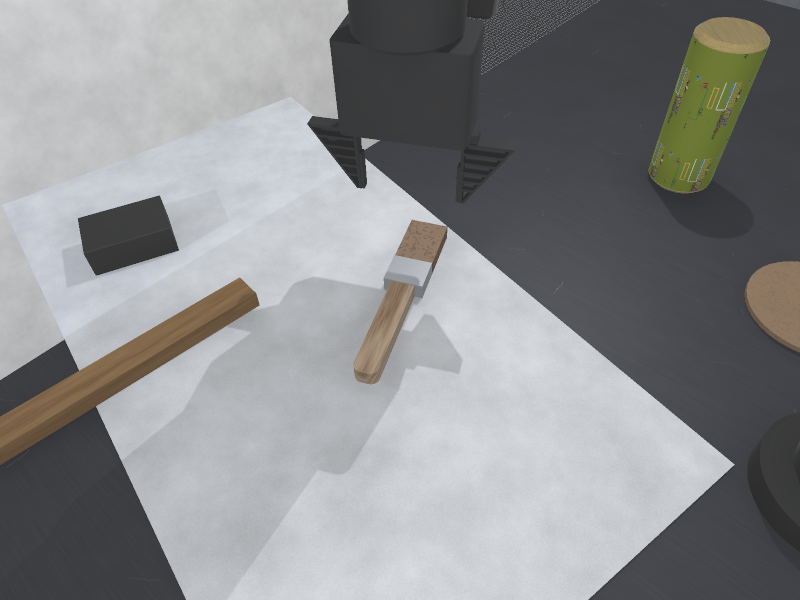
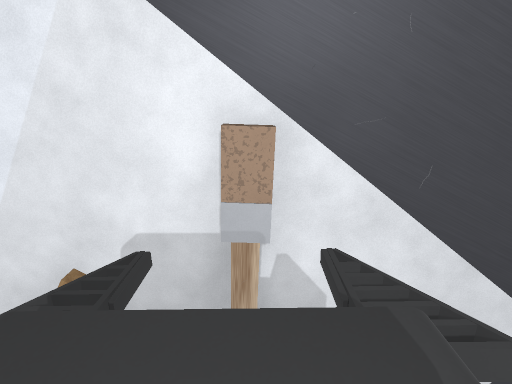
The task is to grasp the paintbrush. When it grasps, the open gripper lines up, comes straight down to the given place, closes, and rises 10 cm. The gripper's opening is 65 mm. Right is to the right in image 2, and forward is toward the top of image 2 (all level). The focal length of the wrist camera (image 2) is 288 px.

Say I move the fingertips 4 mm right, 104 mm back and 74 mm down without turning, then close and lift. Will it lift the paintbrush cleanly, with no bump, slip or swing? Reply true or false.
true

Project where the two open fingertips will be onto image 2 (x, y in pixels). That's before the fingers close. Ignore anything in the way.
(207, 329) and (295, 328)

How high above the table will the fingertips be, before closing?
2 mm

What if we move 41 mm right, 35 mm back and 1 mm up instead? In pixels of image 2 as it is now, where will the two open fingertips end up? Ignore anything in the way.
(257, 333) and (412, 331)

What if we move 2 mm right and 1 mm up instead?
(155, 260) and (325, 257)

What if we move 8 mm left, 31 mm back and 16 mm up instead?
(124, 354) and (301, 352)

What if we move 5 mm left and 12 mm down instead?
(151, 243) and (303, 240)

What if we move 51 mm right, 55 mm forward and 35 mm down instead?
(280, 107) and (427, 104)
